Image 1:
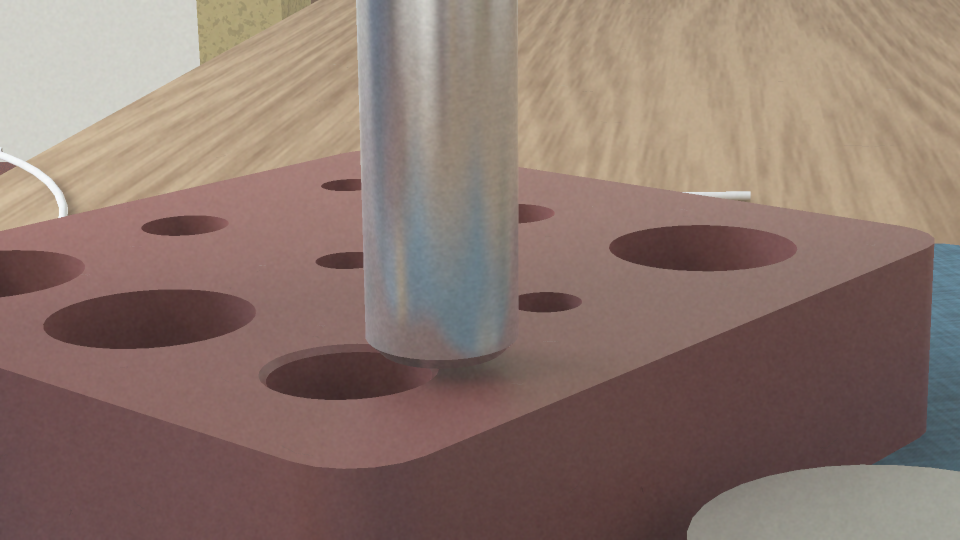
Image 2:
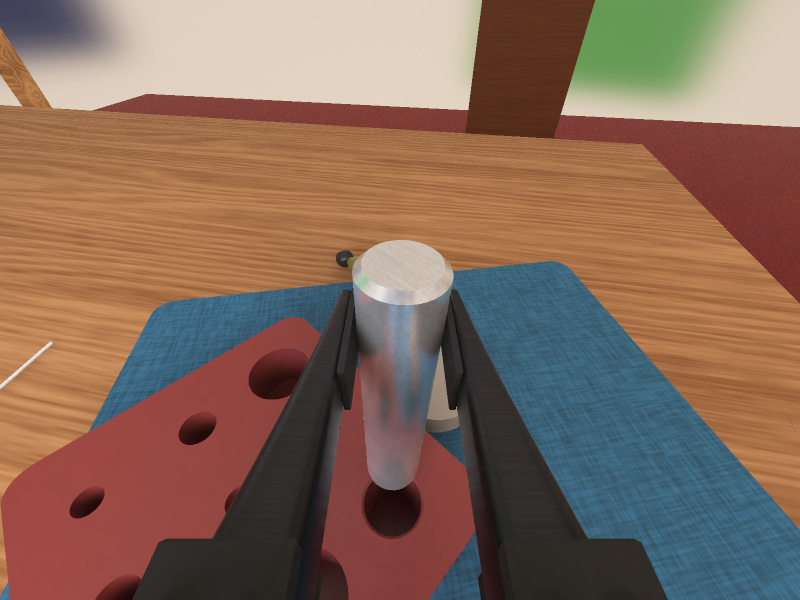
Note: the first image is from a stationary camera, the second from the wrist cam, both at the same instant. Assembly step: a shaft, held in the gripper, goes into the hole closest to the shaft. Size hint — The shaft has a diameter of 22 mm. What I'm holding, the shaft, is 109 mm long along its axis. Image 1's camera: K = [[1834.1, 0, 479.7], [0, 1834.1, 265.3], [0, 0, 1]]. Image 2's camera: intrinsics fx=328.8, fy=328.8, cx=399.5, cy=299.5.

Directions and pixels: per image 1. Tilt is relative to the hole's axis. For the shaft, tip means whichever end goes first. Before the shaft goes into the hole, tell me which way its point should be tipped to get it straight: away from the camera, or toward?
Toward
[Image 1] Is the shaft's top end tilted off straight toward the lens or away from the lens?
Toward the lens, 2 degrees.
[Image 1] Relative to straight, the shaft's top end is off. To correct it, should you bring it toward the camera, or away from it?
away
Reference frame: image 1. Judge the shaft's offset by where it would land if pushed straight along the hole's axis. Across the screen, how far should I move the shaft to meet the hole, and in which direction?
13.5 mm to the left
